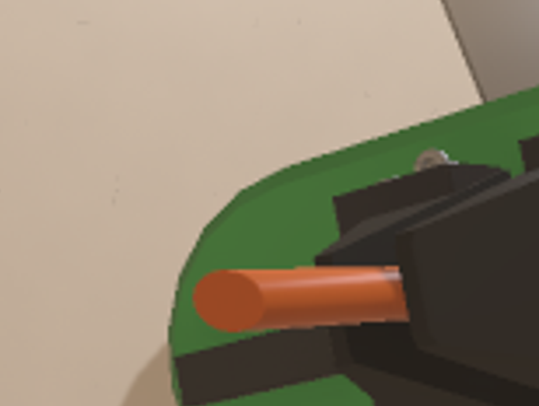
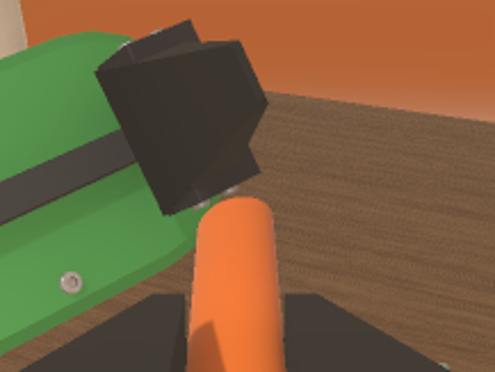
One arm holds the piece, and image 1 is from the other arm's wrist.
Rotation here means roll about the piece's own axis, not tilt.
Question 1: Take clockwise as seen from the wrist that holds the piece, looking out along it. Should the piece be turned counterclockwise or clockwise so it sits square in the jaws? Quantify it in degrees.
22° clockwise
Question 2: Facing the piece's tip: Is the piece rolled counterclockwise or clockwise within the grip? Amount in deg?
22° clockwise
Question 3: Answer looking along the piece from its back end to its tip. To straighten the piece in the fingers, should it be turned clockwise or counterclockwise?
clockwise
